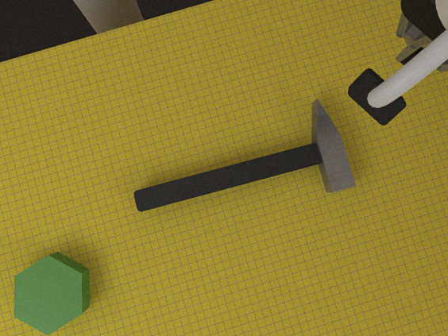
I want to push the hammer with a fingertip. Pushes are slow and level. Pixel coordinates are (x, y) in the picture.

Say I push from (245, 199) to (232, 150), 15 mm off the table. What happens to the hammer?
It slides, and turns clockwise by about 25° (seen from above).
